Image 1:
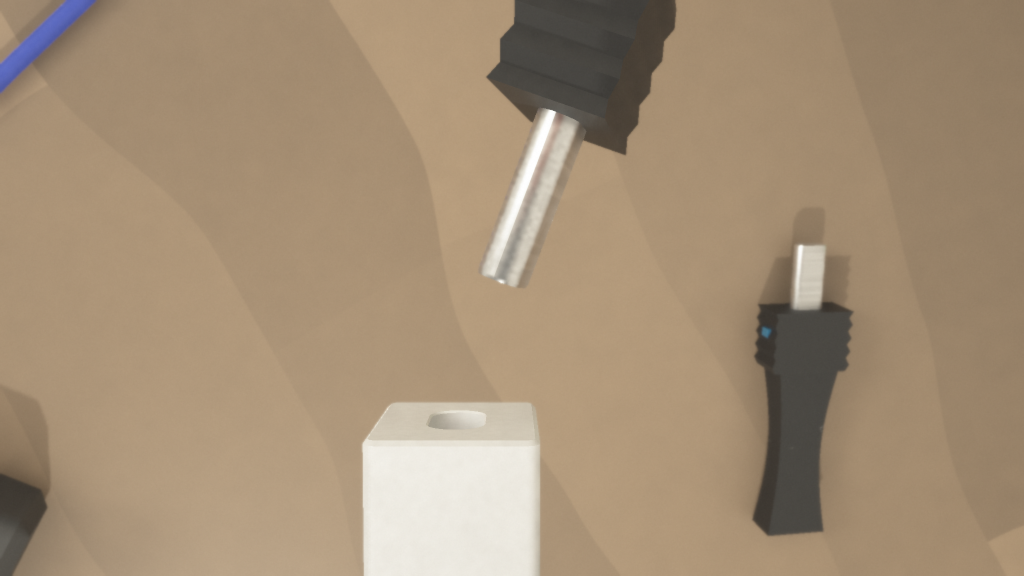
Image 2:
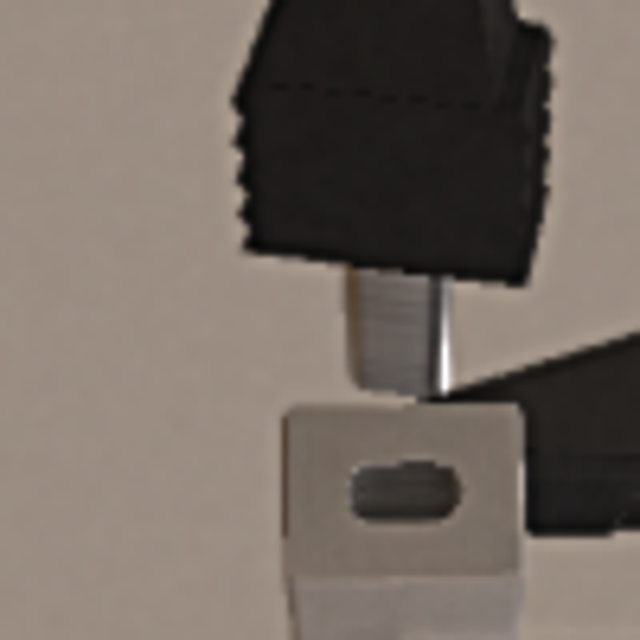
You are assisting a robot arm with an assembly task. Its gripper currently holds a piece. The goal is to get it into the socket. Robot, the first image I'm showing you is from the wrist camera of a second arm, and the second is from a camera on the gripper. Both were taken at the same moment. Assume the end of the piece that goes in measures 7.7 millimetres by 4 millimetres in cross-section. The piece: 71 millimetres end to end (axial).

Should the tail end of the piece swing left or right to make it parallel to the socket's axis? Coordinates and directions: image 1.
Left

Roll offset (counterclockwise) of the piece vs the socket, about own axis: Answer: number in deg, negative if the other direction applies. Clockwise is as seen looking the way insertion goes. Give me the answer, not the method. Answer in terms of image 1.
-12

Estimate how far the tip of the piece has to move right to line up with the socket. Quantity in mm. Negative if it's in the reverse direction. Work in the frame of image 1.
-4.1

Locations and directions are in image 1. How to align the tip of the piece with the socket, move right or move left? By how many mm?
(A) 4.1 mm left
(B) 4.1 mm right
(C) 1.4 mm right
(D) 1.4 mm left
A
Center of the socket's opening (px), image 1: (456, 419)
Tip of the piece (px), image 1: (502, 280)
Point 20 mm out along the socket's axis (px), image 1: (456, 196)
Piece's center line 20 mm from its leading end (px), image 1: (582, 69)
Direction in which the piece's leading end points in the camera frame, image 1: [-0.35, 0.93, 0.06]
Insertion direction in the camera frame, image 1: [0.00, 1.00, 0.06]
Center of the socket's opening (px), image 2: (403, 491)
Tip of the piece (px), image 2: (399, 376)
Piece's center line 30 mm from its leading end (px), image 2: (394, 49)
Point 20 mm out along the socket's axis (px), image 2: (403, 387)
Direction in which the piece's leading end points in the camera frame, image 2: [0.01, 0.78, 0.63]
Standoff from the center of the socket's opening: 12.5 mm
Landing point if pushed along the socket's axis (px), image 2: (399, 441)
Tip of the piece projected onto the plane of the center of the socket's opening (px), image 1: (502, 419)

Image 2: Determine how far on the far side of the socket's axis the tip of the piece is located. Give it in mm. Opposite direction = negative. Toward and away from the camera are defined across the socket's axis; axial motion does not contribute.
4.1

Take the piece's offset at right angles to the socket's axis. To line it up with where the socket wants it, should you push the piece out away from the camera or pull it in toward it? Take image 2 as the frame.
Pull in
